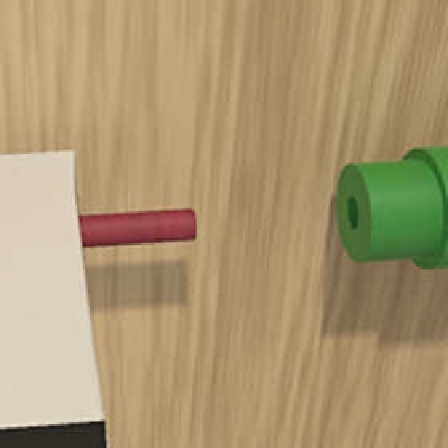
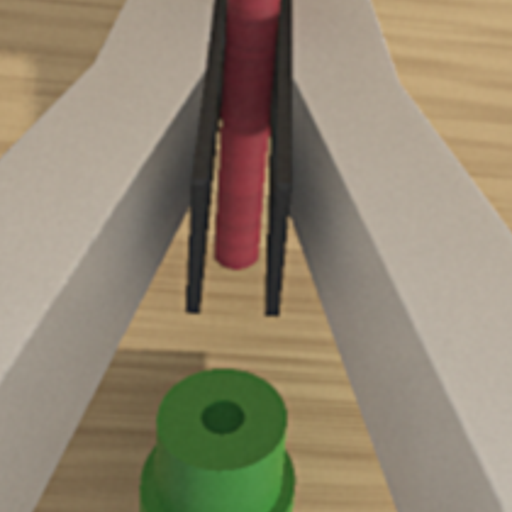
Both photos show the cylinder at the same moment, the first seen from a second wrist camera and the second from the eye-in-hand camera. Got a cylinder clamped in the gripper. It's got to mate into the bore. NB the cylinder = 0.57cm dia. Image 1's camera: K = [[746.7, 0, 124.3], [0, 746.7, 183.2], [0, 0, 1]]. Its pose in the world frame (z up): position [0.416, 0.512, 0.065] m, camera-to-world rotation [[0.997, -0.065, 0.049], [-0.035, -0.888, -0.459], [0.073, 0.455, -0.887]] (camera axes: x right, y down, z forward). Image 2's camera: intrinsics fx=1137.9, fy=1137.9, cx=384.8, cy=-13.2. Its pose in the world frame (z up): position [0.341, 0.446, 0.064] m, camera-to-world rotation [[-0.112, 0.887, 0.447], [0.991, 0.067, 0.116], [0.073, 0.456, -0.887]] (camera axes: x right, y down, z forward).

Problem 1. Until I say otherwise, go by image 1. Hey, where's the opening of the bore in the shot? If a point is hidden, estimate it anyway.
(352, 213)

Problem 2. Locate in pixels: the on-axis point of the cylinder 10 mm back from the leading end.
(136, 228)

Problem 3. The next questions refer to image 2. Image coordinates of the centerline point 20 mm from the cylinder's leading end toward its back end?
(245, 120)

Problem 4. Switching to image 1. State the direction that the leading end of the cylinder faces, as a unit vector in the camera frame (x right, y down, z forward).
[1.00, -0.07, 0.05]

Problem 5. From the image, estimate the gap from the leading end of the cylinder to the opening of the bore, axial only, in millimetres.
28

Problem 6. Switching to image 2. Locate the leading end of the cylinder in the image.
(236, 256)

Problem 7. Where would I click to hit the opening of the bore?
(222, 416)

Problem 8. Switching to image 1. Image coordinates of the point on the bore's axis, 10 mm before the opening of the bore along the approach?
(296, 217)

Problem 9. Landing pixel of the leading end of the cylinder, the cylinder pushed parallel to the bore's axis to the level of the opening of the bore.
(354, 213)

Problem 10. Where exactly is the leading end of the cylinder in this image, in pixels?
(194, 224)

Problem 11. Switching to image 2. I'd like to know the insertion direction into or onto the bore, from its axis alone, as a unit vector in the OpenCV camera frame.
[-0.11, 0.89, 0.45]

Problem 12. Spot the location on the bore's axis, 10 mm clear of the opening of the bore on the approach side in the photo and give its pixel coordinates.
(226, 361)

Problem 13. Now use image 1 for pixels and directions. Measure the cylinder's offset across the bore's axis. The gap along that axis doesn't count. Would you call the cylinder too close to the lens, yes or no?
Yes

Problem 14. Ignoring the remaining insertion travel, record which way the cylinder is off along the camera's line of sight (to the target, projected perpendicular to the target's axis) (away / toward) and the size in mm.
Toward, 1 mm

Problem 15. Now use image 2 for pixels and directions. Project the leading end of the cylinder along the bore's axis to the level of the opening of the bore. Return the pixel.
(224, 420)
